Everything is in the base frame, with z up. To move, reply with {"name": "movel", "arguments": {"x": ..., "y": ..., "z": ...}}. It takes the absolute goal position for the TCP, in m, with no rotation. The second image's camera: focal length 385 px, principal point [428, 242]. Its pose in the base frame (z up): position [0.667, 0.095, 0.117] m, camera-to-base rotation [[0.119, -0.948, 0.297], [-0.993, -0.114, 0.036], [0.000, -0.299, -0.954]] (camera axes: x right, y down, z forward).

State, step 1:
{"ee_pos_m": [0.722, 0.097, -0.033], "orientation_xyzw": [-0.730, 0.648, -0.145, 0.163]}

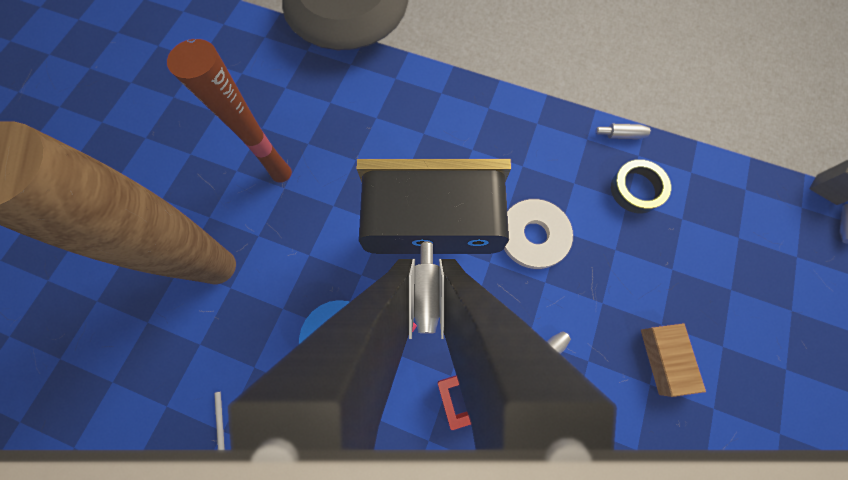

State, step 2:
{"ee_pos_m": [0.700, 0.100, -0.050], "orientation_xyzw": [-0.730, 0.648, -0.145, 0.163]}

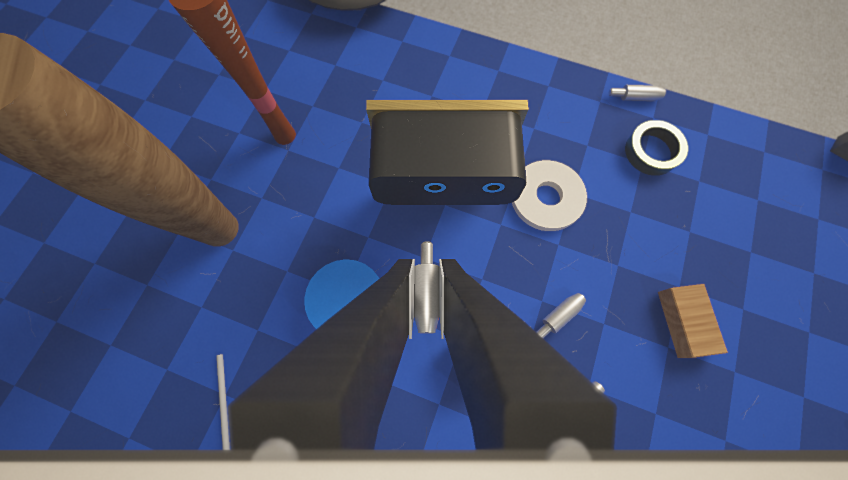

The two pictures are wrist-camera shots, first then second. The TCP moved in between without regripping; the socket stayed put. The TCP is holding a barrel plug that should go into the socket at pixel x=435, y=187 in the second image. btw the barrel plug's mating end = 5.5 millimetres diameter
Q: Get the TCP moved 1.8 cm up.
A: {"name": "movel", "arguments": {"x": 0.700, "y": 0.100, "z": -0.032}}

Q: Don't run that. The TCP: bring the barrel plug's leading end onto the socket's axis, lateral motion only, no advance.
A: {"name": "movel", "arguments": {"x": 0.700, "y": 0.096, "z": -0.052}}

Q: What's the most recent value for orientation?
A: [-0.730, 0.648, -0.145, 0.163]
